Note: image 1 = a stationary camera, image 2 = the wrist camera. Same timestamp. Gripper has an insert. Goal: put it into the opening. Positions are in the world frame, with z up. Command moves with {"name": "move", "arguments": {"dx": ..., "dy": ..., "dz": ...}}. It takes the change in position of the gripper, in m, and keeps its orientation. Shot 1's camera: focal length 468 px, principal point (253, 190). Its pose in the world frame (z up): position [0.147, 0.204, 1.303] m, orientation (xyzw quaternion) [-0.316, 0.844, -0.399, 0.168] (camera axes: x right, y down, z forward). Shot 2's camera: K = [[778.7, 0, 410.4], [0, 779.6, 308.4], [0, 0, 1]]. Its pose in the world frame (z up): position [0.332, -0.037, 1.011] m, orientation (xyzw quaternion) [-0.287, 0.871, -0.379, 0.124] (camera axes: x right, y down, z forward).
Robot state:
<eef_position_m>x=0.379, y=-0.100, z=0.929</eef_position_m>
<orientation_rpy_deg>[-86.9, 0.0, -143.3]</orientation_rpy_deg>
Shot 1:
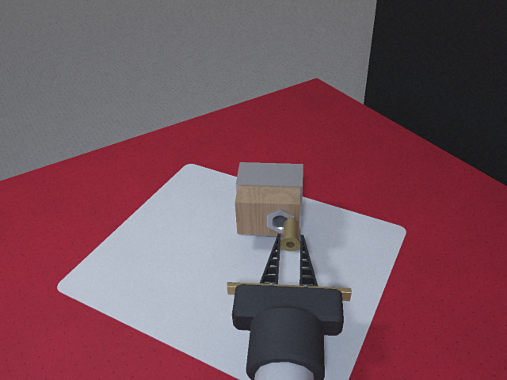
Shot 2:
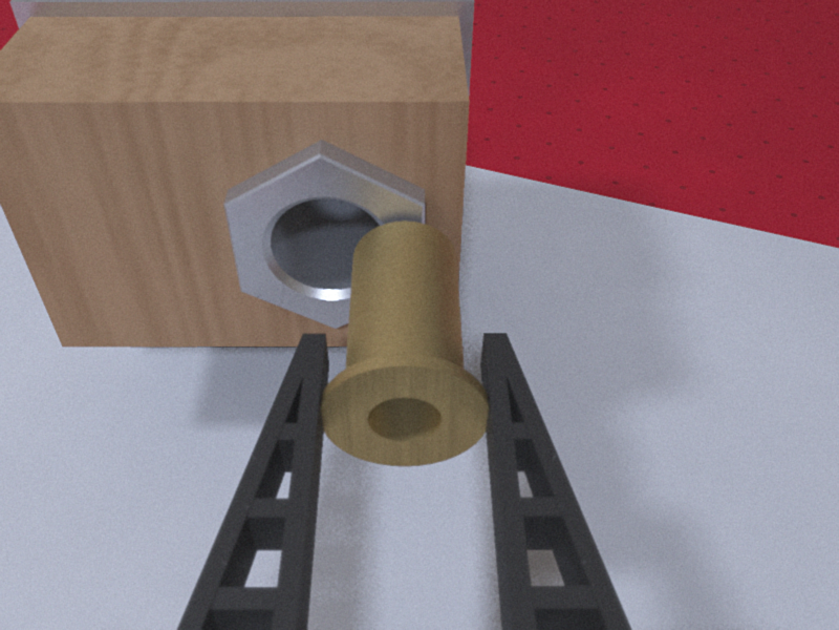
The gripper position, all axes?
x=0.379, y=-0.100, z=0.929
